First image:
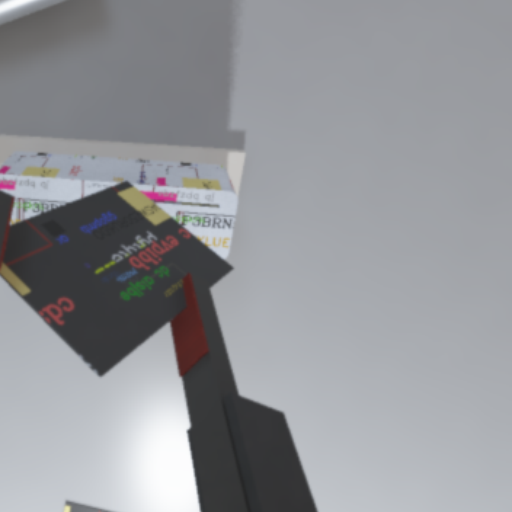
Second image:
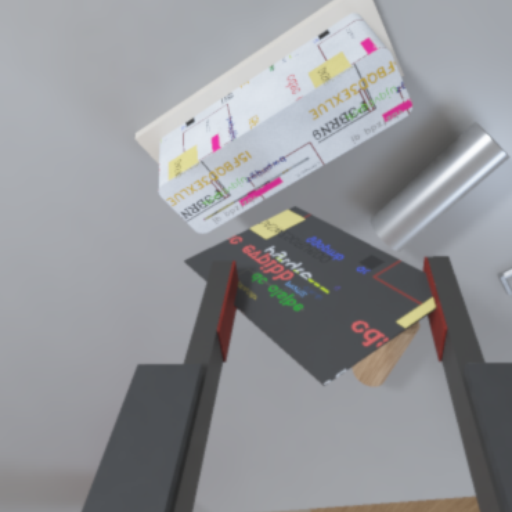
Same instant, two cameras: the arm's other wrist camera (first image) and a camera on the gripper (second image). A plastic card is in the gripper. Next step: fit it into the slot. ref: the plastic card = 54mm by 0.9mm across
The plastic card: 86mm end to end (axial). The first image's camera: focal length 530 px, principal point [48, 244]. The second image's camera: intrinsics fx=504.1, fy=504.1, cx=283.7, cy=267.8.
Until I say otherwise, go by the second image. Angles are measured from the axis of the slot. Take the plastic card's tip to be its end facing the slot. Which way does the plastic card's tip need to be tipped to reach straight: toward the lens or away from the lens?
Toward the lens, by 11.6°.

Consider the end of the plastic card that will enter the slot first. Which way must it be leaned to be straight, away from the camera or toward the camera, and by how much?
Toward the camera, 11.6°

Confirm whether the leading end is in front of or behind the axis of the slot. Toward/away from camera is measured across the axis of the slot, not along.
behind

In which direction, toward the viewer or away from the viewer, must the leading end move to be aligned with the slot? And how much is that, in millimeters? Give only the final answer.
toward, 4 mm

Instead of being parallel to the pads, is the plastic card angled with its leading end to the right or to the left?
left

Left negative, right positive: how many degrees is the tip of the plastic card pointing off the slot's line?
-27.1°

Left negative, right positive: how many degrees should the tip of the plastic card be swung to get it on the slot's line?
27.1°

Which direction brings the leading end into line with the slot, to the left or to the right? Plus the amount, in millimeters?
right, 8 mm

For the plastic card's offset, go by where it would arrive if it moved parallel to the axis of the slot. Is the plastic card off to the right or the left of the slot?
It's off to the left.

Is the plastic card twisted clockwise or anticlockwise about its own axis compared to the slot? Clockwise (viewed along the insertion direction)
clockwise

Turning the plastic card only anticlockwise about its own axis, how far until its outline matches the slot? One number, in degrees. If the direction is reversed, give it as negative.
25.1

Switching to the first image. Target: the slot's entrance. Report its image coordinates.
[154, 201]

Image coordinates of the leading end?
[177, 222]

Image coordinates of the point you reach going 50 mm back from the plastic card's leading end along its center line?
[104, 263]

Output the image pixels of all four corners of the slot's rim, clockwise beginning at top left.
[93, 194], [218, 204], [217, 207], [93, 197]

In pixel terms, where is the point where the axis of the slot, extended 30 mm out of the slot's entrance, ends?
[153, 228]

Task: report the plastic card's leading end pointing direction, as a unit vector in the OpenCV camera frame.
[0.64, -0.29, 0.71]

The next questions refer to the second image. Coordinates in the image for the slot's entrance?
[254, 189]

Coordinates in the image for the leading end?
[242, 232]

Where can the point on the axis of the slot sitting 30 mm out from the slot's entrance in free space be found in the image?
[264, 234]

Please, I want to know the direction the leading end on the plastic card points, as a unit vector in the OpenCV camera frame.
[-0.57, -0.39, 0.72]

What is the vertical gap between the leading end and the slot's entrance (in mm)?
22 mm

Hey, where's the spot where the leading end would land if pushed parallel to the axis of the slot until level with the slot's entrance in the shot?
[237, 200]

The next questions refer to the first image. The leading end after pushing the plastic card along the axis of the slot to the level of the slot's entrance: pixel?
[176, 203]
